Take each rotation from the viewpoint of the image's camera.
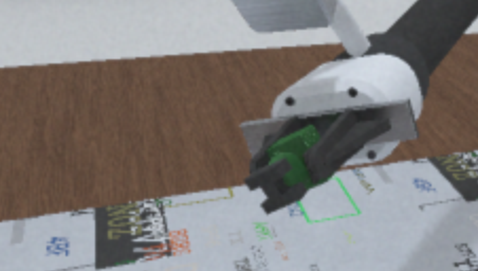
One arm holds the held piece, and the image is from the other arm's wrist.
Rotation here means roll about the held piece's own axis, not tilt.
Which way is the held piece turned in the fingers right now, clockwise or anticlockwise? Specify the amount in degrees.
Anticlockwise, 15 degrees

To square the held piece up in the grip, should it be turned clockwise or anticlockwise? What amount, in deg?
Clockwise, 15 degrees
